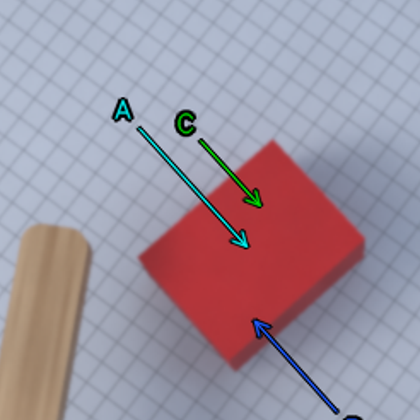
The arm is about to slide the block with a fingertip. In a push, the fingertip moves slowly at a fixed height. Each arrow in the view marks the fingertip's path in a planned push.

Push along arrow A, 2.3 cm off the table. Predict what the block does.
It slides along with almost no turn.
